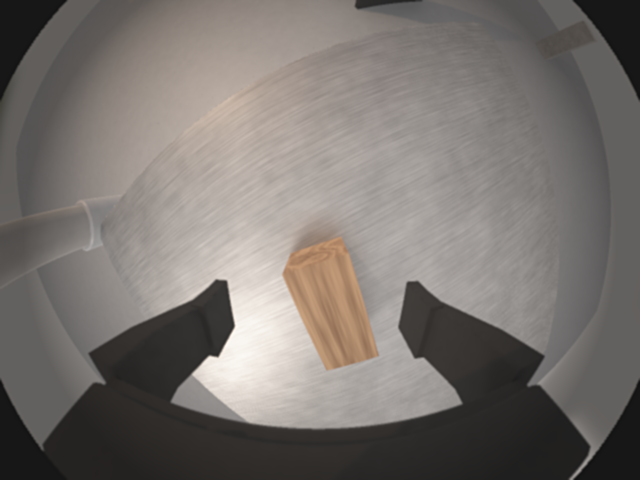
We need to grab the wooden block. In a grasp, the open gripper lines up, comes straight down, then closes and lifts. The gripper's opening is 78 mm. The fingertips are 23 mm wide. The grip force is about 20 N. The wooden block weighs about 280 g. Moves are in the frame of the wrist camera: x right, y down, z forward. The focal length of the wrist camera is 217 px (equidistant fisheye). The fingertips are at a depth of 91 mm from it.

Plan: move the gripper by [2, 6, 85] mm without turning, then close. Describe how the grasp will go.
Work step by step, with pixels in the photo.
Open fingertips: [273, 282] and [366, 283]
Their height above the table: 70 mm
Way in: clear.
Between the pads: nothing. They close 7 mm short of it.
Answer: The fingers miss it, and close on air.
